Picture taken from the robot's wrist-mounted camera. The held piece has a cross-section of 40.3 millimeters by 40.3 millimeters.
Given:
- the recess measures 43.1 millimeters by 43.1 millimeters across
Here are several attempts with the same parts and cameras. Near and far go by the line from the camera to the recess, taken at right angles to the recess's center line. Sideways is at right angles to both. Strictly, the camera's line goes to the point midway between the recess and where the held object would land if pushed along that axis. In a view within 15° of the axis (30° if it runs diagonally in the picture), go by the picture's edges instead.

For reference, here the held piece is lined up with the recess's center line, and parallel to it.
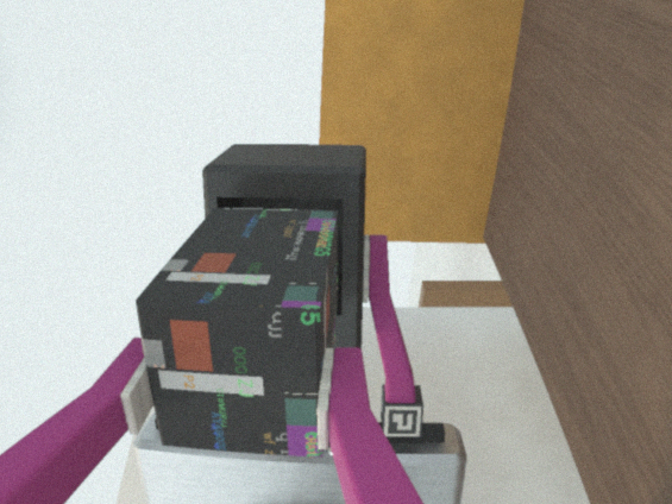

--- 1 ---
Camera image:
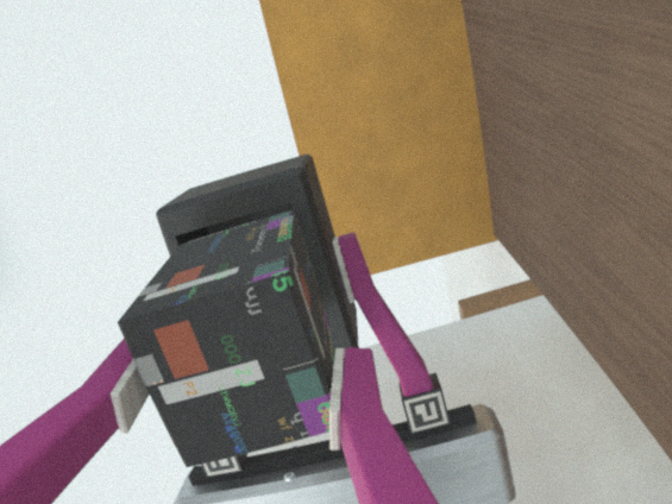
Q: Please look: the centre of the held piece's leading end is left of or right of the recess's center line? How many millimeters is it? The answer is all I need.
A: 2 mm right
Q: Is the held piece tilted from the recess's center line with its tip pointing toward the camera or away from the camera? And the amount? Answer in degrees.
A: 3° away
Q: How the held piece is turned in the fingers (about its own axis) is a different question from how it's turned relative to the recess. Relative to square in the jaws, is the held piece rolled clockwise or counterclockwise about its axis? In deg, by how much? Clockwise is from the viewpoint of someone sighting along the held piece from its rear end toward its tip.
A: 17° counterclockwise
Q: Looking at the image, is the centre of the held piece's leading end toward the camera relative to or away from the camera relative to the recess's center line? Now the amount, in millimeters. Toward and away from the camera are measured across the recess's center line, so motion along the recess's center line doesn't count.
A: 1 mm toward
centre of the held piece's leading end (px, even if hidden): (255, 282)

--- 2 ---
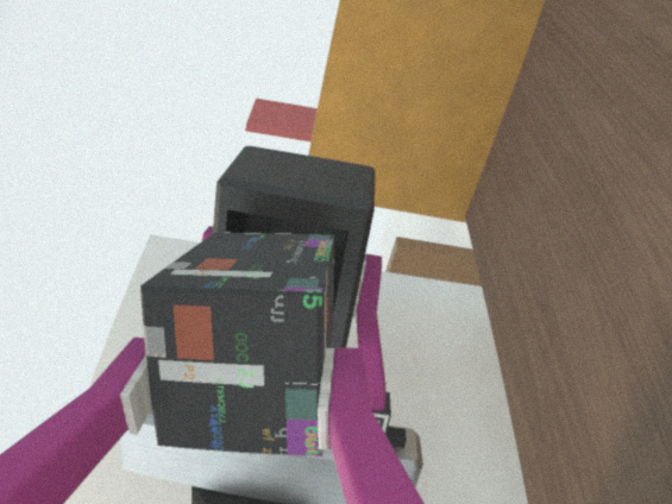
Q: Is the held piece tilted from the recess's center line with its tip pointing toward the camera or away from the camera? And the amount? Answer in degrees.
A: 15° away
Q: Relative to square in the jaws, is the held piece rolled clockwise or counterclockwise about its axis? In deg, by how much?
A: 0°
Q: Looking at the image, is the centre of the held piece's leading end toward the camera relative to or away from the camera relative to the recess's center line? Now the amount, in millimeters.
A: 1 mm toward
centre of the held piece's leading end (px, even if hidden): (274, 291)
